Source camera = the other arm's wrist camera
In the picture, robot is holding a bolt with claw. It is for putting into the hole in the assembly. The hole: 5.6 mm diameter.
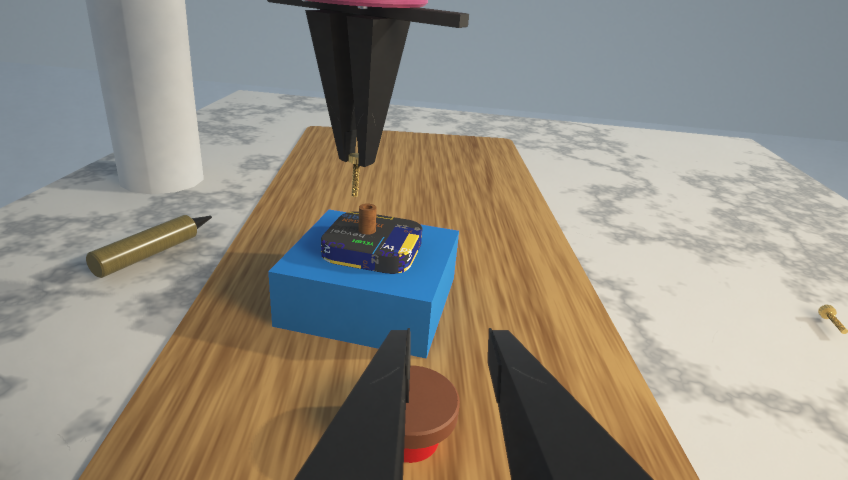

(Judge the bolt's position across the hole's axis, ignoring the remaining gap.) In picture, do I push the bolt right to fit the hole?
Yes
